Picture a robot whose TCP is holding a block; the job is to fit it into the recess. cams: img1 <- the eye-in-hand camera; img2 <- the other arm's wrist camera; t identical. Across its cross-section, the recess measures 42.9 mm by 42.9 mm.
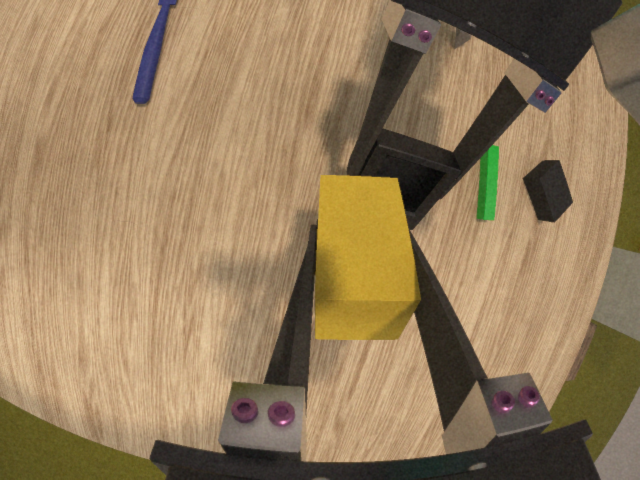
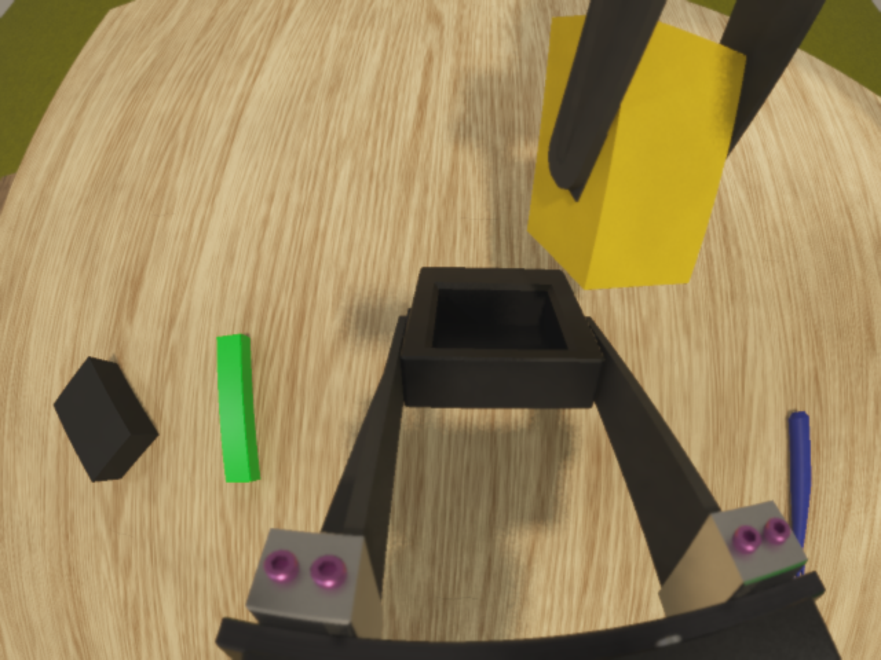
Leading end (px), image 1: (355, 203)
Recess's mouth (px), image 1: (403, 189)
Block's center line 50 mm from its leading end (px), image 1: (360, 276)
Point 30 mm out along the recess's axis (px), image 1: (411, 225)
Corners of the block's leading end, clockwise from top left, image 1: (320, 174), (397, 177), (385, 228), (319, 226)
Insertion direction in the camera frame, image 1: [-0.01, -0.83, 0.56]
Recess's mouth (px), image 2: (497, 311)
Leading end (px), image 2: (606, 255)
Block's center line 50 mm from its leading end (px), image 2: (636, 107)
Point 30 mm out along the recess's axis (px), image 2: (502, 228)
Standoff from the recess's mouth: 0.0225 m
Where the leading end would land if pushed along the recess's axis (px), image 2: (596, 313)
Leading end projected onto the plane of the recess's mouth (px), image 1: (353, 176)
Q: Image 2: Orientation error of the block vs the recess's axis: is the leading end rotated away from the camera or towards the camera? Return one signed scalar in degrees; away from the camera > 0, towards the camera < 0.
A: 3.6
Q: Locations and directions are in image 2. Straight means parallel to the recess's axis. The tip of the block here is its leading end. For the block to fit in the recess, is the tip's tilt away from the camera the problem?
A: Yes
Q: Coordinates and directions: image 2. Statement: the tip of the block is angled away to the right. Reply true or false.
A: false
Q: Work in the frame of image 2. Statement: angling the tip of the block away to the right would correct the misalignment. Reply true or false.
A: true
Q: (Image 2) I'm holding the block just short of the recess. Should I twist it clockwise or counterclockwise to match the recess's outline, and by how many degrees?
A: Clockwise, 16.0 degrees.
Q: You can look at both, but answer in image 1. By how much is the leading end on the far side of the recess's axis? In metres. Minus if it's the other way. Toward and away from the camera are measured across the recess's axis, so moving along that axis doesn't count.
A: -0.0186
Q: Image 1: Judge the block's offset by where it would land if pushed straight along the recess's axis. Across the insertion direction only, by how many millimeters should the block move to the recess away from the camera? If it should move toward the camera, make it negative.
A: +18.6 mm
